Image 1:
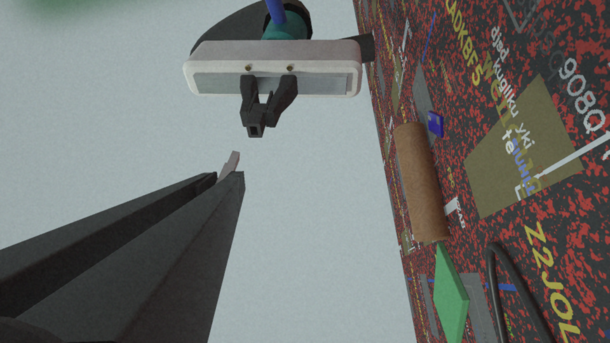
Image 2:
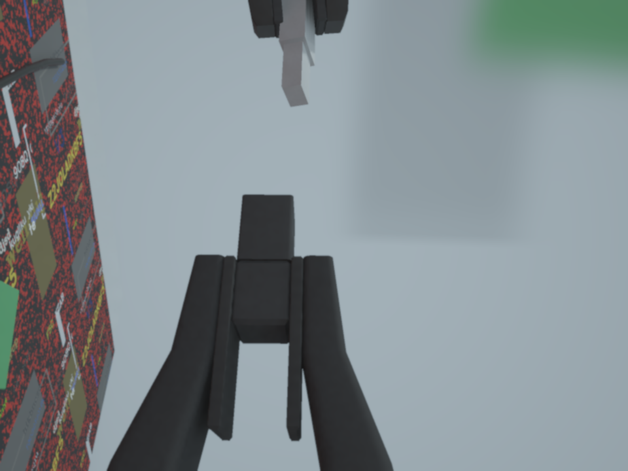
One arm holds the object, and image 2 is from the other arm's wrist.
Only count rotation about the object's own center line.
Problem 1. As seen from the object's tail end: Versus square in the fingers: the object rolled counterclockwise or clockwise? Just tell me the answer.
clockwise

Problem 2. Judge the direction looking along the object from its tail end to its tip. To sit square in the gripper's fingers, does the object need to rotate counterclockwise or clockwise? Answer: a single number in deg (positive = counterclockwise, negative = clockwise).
14

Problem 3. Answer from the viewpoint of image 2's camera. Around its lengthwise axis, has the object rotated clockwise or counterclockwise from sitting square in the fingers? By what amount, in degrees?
counterclockwise, 14°
